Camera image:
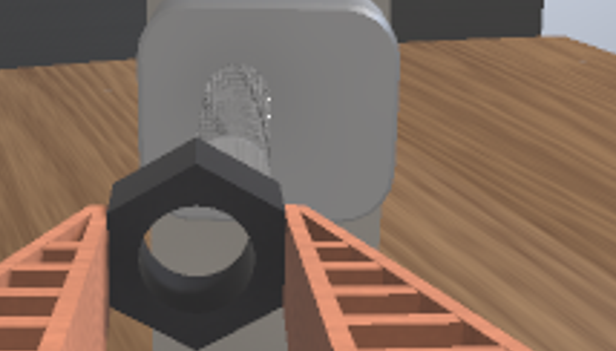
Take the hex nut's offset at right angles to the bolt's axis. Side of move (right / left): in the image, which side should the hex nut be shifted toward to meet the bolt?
Right
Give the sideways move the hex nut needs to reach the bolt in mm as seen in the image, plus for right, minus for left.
+3.4 mm
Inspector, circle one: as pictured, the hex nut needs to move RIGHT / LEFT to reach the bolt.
Right
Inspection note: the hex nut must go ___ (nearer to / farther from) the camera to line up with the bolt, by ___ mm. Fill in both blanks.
Farther from, 2.7 mm
